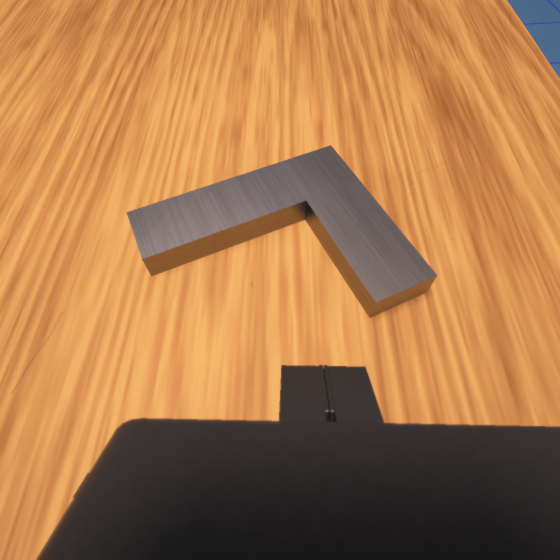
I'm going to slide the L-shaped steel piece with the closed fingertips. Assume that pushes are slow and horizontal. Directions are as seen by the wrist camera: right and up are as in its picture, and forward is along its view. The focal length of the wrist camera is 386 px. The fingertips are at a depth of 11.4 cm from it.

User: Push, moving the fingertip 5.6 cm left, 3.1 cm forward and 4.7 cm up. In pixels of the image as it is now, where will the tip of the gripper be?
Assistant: (164, 232)

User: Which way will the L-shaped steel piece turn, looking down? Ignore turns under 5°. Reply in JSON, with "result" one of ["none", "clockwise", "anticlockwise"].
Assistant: {"result": "clockwise"}

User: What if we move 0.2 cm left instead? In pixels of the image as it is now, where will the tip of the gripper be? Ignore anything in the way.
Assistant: (315, 378)

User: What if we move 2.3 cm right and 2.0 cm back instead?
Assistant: (426, 399)

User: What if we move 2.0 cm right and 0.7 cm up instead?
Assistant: (389, 354)
